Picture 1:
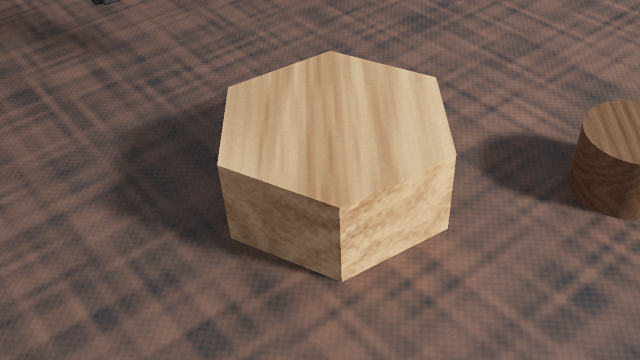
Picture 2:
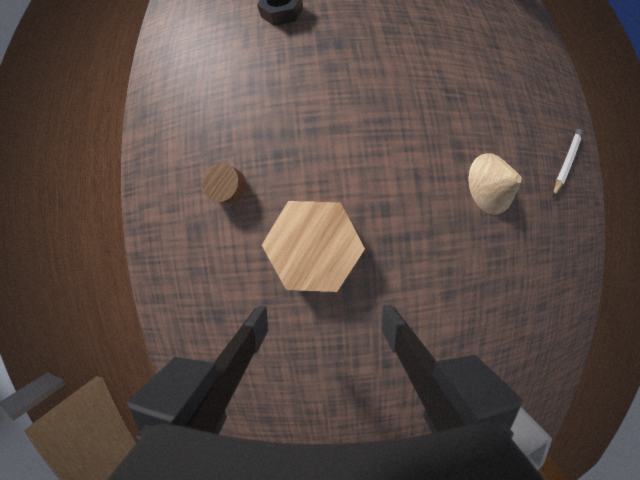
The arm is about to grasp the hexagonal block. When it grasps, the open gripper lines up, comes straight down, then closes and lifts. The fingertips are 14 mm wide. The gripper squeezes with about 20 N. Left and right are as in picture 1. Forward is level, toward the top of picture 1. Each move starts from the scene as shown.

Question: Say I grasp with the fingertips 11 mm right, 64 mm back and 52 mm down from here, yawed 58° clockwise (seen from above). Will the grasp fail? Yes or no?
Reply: Yes

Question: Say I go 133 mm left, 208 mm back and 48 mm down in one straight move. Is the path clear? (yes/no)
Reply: no

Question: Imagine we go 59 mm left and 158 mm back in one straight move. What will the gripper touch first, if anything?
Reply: Nothing

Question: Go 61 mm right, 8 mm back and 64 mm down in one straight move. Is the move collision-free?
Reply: No
